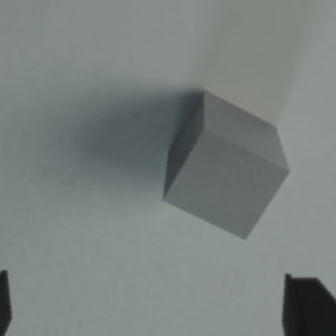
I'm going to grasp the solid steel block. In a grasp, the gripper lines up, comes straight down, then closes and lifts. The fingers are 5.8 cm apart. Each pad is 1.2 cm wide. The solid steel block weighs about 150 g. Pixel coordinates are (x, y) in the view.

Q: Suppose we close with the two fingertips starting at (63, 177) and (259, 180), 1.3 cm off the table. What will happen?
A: A finger hits the solid steel block on the way in.
